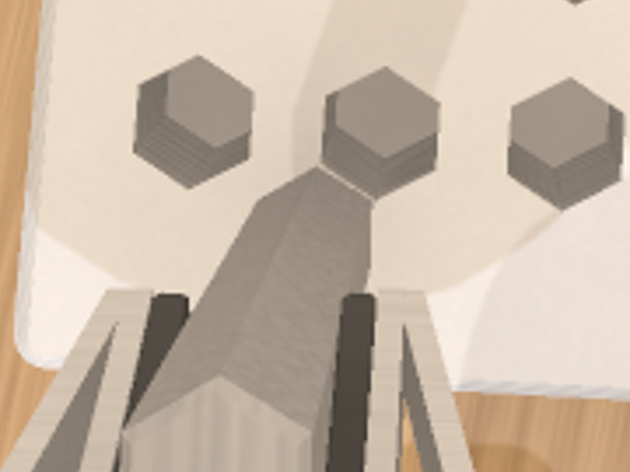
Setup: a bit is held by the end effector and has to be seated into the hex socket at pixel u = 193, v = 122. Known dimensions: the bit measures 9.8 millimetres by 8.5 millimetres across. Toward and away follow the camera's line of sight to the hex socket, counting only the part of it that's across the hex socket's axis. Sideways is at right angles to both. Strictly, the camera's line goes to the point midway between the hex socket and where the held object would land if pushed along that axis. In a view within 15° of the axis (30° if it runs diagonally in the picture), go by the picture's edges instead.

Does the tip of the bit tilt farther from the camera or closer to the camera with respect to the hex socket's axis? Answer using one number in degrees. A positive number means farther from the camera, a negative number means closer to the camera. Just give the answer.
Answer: 3
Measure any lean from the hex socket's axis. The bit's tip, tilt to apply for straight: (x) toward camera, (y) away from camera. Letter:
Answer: x
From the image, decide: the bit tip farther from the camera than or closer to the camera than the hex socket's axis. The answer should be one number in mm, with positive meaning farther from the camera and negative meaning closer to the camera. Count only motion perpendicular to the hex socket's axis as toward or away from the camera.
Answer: 2.0
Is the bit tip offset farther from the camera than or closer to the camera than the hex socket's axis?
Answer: Farther
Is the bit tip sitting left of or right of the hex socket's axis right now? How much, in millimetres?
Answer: 12.1 mm right
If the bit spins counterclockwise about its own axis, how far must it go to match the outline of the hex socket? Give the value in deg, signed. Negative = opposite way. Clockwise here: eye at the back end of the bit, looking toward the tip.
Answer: -3
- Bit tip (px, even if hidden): (314, 232)
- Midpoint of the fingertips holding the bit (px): (269, 327)
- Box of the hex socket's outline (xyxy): [133, 58, 253, 186]
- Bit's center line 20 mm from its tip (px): (281, 318)
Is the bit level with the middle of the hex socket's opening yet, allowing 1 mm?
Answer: No
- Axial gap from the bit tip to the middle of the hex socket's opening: 3.4 mm
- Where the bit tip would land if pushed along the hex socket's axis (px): (319, 217)
